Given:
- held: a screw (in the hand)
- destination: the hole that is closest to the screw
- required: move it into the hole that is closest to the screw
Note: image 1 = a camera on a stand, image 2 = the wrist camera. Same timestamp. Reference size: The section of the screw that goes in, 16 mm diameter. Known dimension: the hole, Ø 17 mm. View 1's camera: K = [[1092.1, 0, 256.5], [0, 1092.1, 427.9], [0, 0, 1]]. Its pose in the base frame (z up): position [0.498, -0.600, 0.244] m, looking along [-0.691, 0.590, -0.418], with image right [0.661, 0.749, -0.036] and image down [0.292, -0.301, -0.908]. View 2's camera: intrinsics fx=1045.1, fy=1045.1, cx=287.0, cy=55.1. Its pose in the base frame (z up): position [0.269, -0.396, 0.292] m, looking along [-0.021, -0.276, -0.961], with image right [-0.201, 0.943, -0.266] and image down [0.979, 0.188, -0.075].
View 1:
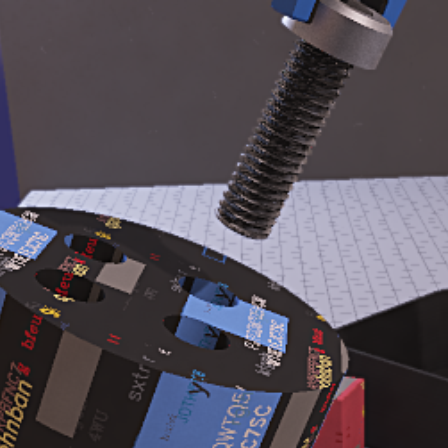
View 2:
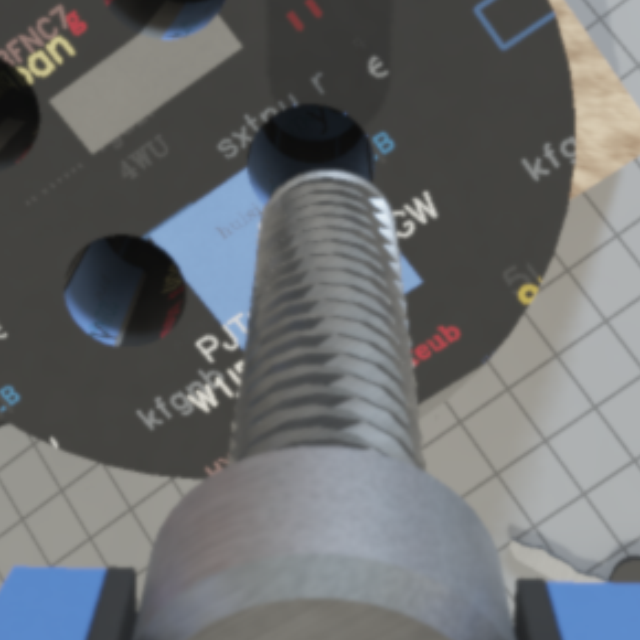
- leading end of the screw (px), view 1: (241,225)
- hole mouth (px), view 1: (209,291)
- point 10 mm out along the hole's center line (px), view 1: (221,257)
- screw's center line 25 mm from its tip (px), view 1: (283,138)
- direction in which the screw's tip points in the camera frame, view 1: [-0.43, 0.78, 0.46]
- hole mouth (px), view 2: (310,165)
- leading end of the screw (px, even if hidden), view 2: (328,228)
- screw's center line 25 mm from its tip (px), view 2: (326,365)
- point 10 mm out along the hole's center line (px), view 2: (309,193)
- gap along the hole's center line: 19.4 mm
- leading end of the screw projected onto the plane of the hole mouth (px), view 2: (328,168)
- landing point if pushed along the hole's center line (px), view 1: (216,292)

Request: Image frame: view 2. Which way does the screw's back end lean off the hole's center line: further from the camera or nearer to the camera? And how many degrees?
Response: 6.3 degrees further

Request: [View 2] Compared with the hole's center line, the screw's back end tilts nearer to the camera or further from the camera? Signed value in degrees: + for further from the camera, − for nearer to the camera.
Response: 6.3

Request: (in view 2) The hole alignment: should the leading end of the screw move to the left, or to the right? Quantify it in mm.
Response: 2.4 mm left
